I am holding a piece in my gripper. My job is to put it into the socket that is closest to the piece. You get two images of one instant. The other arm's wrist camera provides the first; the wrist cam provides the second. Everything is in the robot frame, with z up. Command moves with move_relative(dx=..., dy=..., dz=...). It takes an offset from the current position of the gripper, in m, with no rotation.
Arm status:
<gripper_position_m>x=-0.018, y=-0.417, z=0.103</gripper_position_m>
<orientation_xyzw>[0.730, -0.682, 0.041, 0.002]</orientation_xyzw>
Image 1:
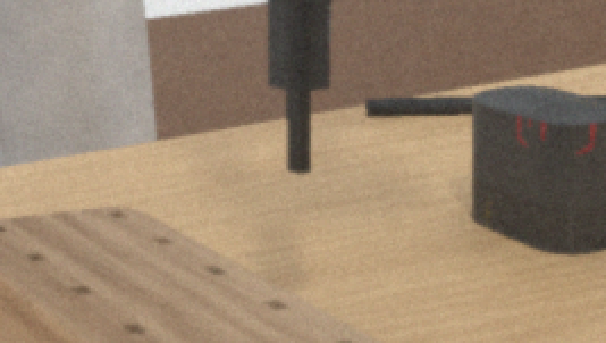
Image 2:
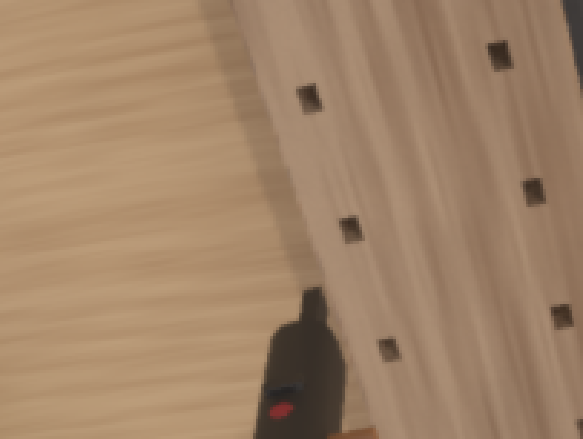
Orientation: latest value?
[0.730, -0.682, 0.041, 0.002]

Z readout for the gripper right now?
0.103

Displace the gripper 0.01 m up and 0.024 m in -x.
move_relative(dx=-0.024, dy=0.000, dz=0.010)
